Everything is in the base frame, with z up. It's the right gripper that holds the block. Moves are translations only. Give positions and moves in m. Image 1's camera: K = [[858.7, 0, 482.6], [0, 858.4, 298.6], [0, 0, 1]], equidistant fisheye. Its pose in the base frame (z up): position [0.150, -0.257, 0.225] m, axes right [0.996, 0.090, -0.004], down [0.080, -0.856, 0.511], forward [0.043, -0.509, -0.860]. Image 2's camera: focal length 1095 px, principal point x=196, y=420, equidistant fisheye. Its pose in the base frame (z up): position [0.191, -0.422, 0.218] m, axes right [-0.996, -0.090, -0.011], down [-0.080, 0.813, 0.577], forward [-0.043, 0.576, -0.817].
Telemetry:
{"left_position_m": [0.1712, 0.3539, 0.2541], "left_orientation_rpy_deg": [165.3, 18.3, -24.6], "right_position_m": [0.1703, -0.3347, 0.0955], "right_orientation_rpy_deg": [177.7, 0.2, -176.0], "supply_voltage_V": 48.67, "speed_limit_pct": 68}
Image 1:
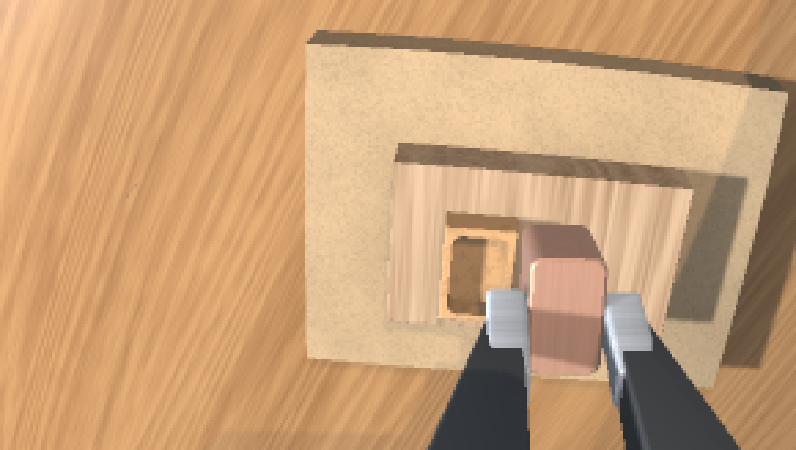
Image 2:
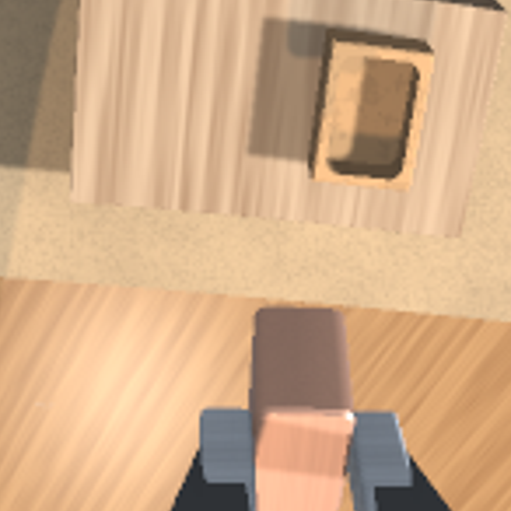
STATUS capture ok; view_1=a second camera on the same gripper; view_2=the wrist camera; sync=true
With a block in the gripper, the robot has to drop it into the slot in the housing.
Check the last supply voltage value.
48.67 V
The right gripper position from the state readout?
[0.1703, -0.3347, 0.0955]
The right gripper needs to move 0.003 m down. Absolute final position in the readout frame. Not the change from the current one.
[0.1703, -0.3347, 0.0925]
